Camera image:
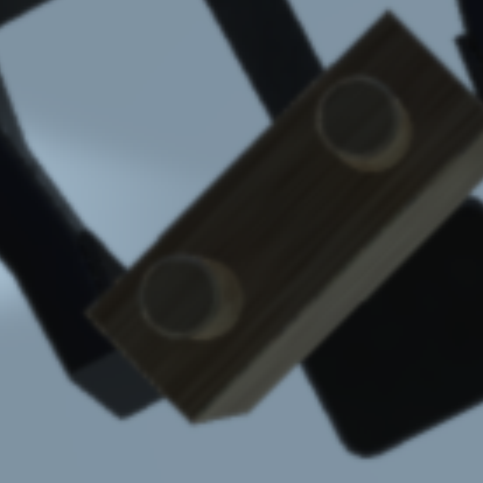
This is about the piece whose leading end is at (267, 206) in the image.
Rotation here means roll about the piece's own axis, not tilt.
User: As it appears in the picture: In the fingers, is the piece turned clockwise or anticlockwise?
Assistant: anticlockwise
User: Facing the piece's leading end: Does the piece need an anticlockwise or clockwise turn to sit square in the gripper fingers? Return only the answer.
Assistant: clockwise
